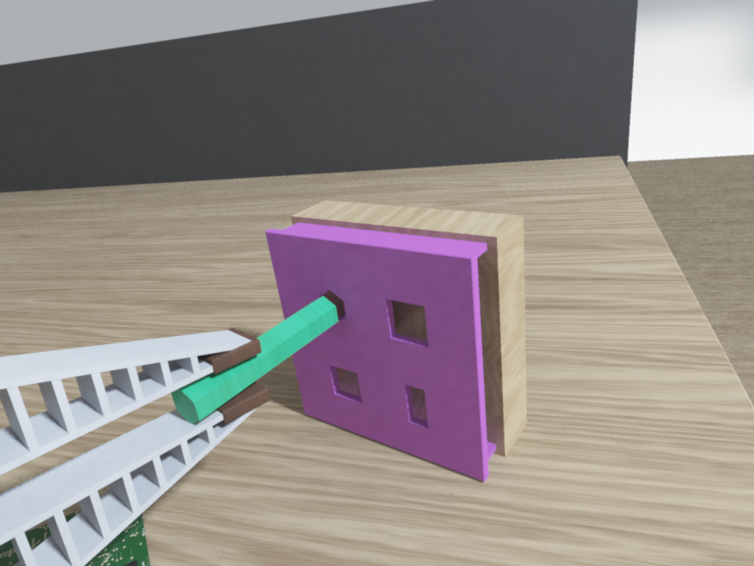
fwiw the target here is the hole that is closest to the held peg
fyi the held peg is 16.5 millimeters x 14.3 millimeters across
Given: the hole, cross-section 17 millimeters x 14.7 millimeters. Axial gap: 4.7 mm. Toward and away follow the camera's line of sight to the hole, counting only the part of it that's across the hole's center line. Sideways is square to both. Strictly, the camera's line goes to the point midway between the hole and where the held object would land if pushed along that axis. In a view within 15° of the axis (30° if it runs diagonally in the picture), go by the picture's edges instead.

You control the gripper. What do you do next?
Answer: It's lined up and straight, so slide it straight in.
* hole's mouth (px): [331, 306]
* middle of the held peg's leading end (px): [325, 311]
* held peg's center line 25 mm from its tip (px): [290, 335]
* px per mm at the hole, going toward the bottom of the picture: 2.0
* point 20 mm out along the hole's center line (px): [304, 325]
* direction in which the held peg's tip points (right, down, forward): [0.56, -0.40, 0.72]
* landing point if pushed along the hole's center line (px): [331, 307]
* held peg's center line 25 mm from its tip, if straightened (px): [290, 335]
